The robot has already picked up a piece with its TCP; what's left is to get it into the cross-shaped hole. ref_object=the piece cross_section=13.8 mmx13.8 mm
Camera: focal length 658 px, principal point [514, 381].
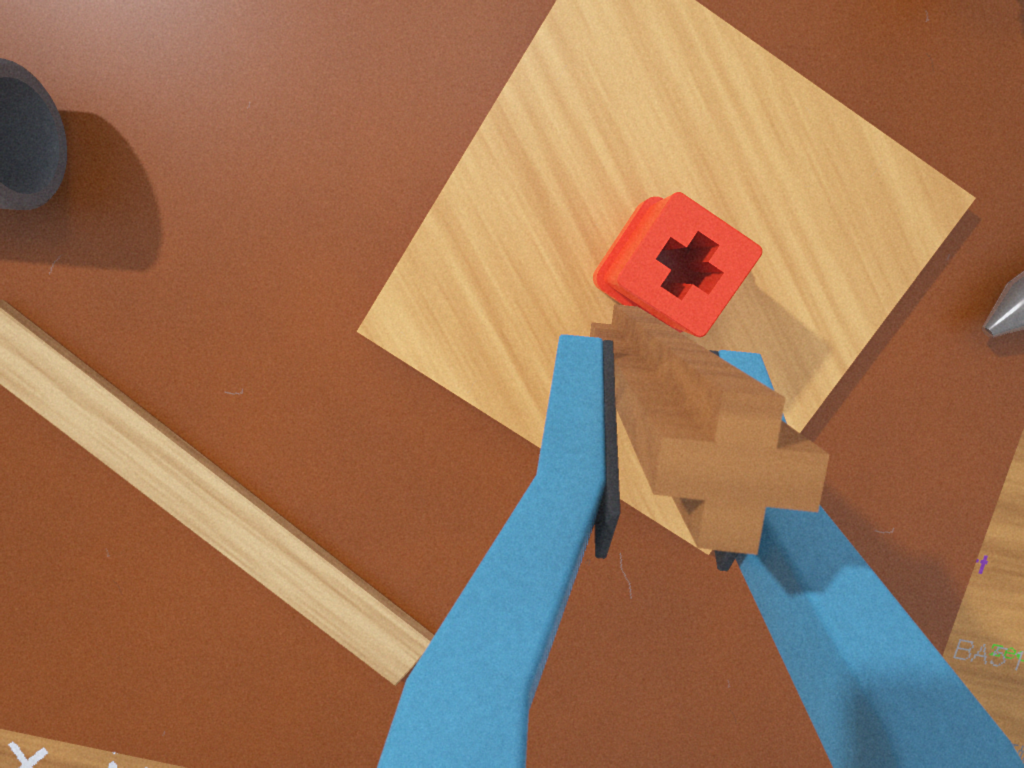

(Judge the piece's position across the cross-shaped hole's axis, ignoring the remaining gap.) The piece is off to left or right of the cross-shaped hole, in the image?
Left
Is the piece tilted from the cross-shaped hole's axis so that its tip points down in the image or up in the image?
Up
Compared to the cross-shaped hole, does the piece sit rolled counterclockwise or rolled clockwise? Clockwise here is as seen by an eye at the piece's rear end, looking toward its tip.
Counterclockwise
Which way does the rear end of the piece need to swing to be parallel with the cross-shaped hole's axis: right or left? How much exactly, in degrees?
Right, 1.4°
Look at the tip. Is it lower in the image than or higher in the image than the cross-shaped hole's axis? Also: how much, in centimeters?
Lower, 1.53 cm
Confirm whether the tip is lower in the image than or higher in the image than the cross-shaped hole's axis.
Lower
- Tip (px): [621, 337]
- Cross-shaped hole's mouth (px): [689, 265]
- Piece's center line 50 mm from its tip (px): [659, 381]
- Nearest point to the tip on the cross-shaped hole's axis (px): [698, 265]
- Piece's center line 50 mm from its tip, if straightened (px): [668, 372]
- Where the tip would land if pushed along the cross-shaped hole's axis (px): [617, 333]
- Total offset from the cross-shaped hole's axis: 2.21 cm
